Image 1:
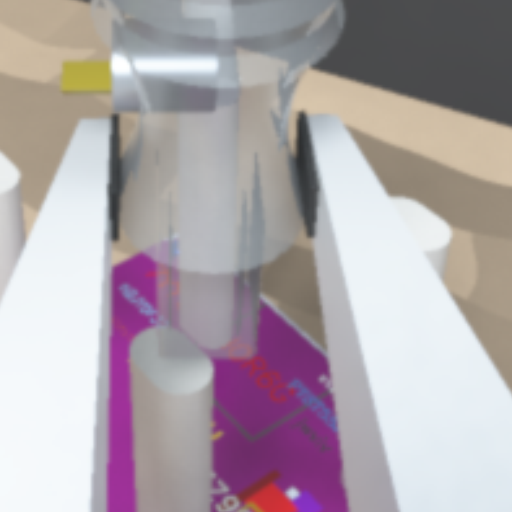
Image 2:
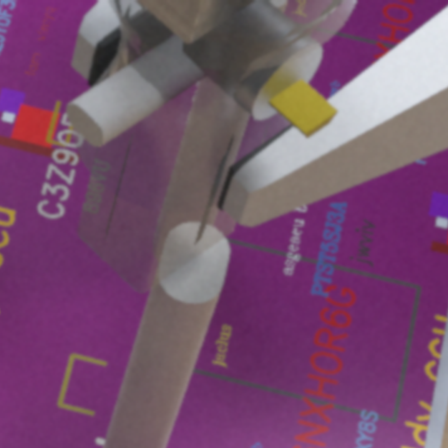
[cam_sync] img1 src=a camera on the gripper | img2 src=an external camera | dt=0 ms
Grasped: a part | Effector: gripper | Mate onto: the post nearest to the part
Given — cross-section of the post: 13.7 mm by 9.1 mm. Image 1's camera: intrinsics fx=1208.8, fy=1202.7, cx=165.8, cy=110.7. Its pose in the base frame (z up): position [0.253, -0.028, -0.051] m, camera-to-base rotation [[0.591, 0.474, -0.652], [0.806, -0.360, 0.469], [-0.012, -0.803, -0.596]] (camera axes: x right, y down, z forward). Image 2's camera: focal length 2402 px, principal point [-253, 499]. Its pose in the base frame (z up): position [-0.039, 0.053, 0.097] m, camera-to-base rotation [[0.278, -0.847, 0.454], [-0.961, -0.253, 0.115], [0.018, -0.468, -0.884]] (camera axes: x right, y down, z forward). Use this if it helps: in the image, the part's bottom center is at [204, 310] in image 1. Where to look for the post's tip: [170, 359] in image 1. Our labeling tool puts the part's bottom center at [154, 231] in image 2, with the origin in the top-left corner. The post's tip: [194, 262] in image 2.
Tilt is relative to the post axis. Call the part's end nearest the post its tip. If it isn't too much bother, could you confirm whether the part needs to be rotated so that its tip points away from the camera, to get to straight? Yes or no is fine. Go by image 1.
No

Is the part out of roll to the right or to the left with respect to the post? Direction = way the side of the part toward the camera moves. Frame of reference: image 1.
Left

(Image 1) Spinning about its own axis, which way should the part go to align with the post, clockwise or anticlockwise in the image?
It should go anticlockwise.

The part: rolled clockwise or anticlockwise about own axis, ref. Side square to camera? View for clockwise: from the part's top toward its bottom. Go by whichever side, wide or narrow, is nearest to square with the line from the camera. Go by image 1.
Anticlockwise

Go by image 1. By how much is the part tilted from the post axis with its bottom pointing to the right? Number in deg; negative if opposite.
-1

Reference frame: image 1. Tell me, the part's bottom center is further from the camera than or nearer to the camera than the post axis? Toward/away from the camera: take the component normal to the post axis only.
Further

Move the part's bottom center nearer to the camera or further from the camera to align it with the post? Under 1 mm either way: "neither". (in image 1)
Nearer

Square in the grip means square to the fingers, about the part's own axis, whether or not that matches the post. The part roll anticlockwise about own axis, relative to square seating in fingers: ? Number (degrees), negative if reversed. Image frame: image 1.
0

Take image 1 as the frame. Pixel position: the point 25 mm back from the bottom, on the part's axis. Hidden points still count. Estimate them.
[209, 179]

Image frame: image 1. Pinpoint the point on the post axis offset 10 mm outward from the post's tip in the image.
[170, 310]

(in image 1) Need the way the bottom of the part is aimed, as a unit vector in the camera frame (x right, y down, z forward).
[-0.01, 0.79, 0.62]

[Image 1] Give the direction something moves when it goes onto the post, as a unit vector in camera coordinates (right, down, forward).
[0.01, 0.80, 0.60]

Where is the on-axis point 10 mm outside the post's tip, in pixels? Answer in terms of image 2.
[207, 221]

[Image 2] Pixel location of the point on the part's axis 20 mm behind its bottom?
[181, 140]

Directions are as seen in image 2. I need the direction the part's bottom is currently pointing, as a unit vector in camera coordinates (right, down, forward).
[-0.03, 0.50, 0.87]

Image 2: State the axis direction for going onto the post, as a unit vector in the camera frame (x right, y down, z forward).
[-0.02, 0.47, 0.88]

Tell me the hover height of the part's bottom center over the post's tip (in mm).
5.5

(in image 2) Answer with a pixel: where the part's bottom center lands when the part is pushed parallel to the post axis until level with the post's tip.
[148, 254]

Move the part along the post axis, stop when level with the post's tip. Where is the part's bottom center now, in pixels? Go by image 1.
[204, 337]
